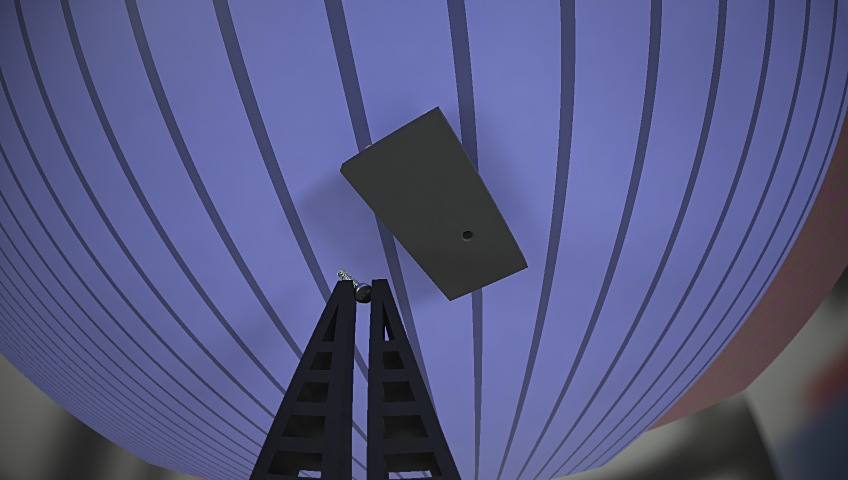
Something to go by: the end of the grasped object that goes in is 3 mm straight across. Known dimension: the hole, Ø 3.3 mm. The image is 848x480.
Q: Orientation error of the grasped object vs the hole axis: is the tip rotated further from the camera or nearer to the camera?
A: further

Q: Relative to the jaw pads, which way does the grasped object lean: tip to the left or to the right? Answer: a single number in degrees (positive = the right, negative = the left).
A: -24

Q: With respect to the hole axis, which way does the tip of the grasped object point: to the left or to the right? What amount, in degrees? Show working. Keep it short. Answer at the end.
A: Tip at (341, 273)
20 mm back along its center line: (360, 290)
If it were straight, that would be at (333, 320)
The difference has a component of 28.3 px to the right
At about 3.37 px/mm, that's 28.3 / 3.37 = 8.4 mm
Its back end leans asin(8.4 / 20) = 25° that way, so its tip points to the left
=> left, 25 degrees

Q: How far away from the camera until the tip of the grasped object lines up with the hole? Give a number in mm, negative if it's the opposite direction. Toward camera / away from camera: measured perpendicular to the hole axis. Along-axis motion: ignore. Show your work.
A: Tip at (341, 273), hole at (467, 236)
Gap along the axis ≈ 1.0 mm
Pushed straight in, it lands at (341, 271)
Its miss has a component of 36.0 px further from the camera
Scale that way ≈ 2.32 px/mm
Offset = 36.0 / 2.32 = 15.5 mm
=> -15.5
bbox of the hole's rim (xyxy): [462, 232, 472, 240]
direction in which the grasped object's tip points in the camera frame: [-0.46, -0.16, 0.87]
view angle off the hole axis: 40 degrees
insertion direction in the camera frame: [-0.03, -0.64, 0.77]
